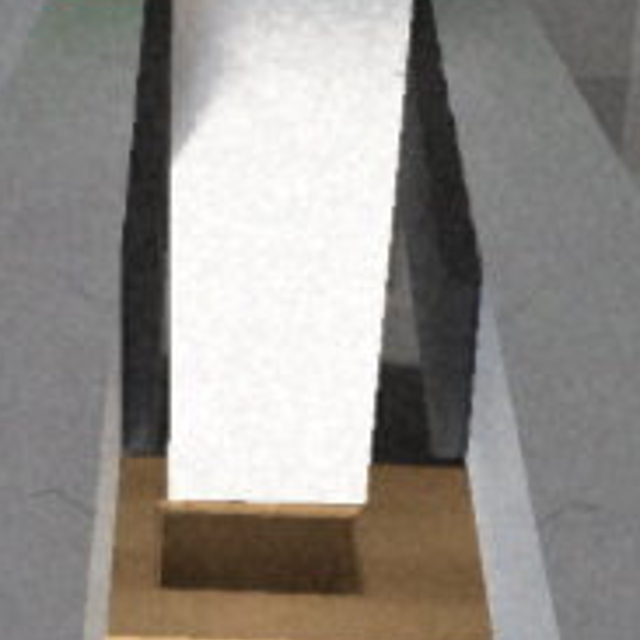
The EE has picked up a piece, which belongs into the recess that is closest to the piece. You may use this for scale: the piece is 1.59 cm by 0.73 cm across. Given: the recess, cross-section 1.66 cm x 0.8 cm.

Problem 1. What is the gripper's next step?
Swing the piece's tail end 3° right, pivoting on its tip. Shift the piece 1 mm toward the camera. Then guide it straight in.
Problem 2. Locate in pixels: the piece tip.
(267, 468)
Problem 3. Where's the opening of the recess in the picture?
(259, 547)
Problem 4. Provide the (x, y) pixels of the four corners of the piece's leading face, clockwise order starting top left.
(172, 432), (361, 436), (364, 505), (170, 501)
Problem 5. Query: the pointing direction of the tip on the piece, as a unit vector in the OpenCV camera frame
[-0.01, 0.74, 0.67]
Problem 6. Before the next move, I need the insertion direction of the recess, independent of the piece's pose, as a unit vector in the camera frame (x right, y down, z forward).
[-0.05, 0.74, 0.67]
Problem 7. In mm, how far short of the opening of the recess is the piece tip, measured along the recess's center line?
9 mm
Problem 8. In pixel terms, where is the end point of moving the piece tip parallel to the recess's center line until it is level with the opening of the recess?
(258, 538)
